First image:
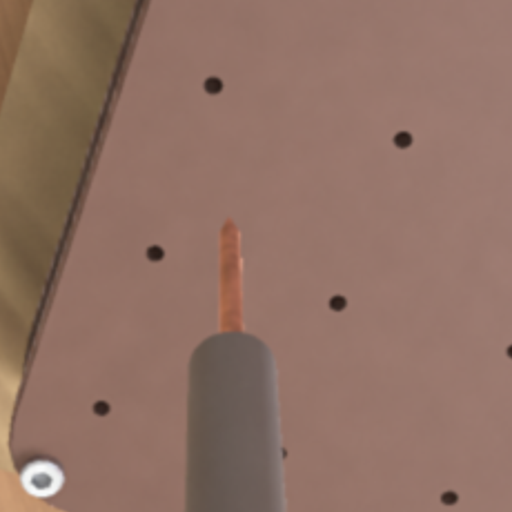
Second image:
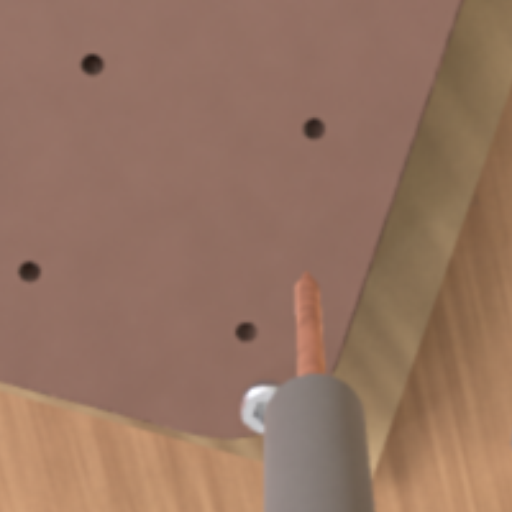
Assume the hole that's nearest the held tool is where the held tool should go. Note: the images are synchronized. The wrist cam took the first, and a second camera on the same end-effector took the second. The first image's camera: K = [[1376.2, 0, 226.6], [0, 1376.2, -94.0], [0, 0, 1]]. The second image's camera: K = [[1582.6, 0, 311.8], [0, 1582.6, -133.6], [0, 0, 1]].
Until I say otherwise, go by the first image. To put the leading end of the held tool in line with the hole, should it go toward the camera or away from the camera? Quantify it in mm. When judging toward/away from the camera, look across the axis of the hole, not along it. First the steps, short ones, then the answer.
The first image: leading end at x=229, y=218, hole at x=213, y=85
The second image: leading end at x=306, y=273, hole at x=314, y=129
Let g be the gap along the axis, d the offset away from the first image's camera, and s the offset to the right in the first image
s ≈ 1.4 mm
In the first image it looks 11.5 mm out along the axis: 0.43 g + 0.9 d - 0.01 s = 11.5
In the second image it looks 10.8 mm out along the axis: 0.35 g - 0.93 d - 0.06 s = 10.8
Solving: g = 28.7 mm, d = -0.9 mm
So: away, 0.9 mm
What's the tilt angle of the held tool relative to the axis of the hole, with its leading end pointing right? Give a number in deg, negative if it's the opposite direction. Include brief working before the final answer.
Leading end at x=229, y=218
30 mm back along its center line: x=234, y=453
If it were straight, that would be at x=234, y=453
The difference has a component of 0.0 px right
At about 14.95 px/mm, that's 0.0 / 14.95 = 0.0 mm
Its rear end leans asin(0.0 / 30) = 0° that way
So: 0
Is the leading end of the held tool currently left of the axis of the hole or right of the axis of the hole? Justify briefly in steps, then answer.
Leading end at x=229, y=218, hole at x=213, y=85
Gap along the axis ≈ 28.5 mm
Pushed straight in, it lands at x=226, y=78
Its miss has a component of 13.2 px right
Scale that way ≈ 9.31 px/mm
Offset = 13.2 / 9.31 = 1.4 mm
So: right
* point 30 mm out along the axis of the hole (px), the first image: x=213, y=235
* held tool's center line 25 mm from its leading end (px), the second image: x=316, y=455
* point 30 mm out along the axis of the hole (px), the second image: x=325, y=270
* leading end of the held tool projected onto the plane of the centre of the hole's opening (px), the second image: x=299, y=137
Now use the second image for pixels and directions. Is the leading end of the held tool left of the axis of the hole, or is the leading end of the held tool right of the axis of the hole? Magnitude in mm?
left, 1.5 mm
